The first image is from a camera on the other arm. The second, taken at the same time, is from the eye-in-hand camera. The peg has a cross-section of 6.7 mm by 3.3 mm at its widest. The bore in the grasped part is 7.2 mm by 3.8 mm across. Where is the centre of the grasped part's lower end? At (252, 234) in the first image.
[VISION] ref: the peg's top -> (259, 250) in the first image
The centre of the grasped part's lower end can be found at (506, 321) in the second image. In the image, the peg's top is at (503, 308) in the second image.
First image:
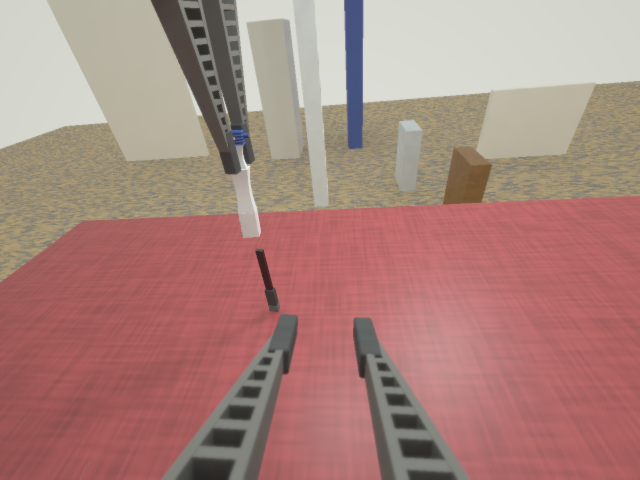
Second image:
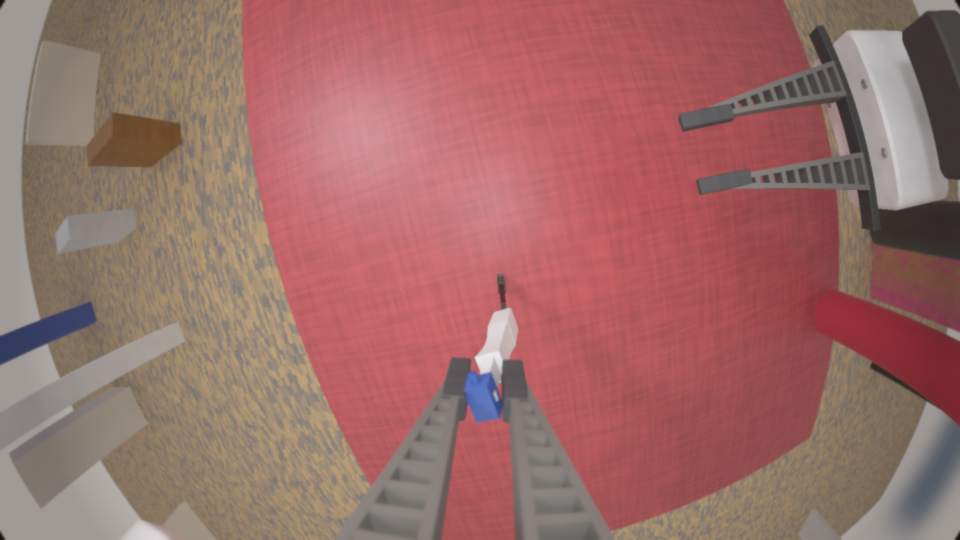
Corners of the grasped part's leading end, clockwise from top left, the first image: (245, 232), (261, 231), (259, 237), (242, 238)
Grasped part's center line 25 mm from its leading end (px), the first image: (247, 207)
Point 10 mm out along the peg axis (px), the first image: (256, 240)
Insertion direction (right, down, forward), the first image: [0.08, 0.80, 0.59]
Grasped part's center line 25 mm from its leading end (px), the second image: (501, 338)
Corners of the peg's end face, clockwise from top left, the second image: (500, 302), (506, 302), (507, 313), (501, 313)
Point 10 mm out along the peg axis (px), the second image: (504, 313)
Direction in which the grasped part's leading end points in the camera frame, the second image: [0.17, -0.19, 0.97]
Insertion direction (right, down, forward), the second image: [0.04, -0.19, 0.98]
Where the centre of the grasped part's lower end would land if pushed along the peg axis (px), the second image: (504, 311)
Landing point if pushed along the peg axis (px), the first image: (256, 250)

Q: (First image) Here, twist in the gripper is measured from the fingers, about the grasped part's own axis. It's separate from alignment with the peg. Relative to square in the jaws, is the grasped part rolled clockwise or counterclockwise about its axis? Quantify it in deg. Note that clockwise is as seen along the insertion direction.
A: 21° counterclockwise

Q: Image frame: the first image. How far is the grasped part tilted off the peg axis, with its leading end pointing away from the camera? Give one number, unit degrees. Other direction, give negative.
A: -6

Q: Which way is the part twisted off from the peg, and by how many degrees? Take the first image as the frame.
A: Counterclockwise, 13°

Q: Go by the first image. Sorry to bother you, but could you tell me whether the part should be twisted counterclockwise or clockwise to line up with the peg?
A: Clockwise
